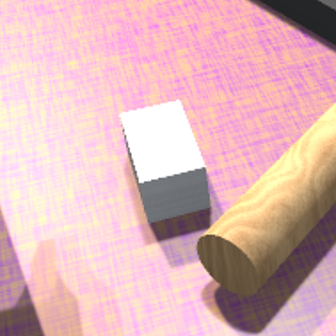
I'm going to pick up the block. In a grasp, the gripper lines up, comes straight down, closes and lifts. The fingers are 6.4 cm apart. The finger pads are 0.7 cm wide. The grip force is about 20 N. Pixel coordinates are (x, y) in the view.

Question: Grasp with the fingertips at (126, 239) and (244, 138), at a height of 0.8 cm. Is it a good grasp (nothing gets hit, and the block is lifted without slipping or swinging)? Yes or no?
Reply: No
